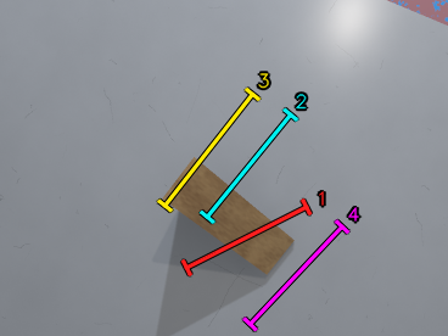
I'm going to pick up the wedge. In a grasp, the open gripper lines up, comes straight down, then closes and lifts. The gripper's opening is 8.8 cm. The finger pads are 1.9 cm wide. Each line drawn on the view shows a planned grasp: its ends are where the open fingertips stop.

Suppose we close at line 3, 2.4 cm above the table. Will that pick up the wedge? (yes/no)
yes
